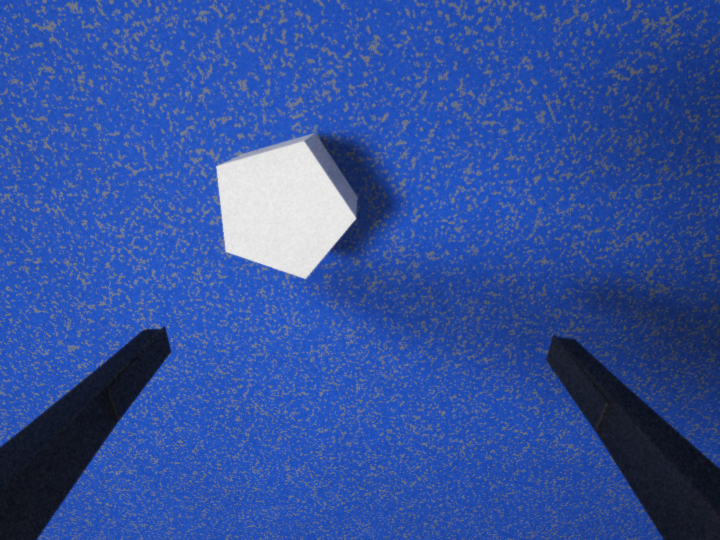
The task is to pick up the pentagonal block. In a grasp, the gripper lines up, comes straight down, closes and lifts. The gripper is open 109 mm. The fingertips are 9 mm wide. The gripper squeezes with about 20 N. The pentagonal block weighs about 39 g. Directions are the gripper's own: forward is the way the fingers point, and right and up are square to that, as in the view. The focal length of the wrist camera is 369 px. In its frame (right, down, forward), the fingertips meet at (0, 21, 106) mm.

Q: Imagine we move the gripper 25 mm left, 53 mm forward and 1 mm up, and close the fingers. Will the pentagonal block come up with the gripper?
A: No.
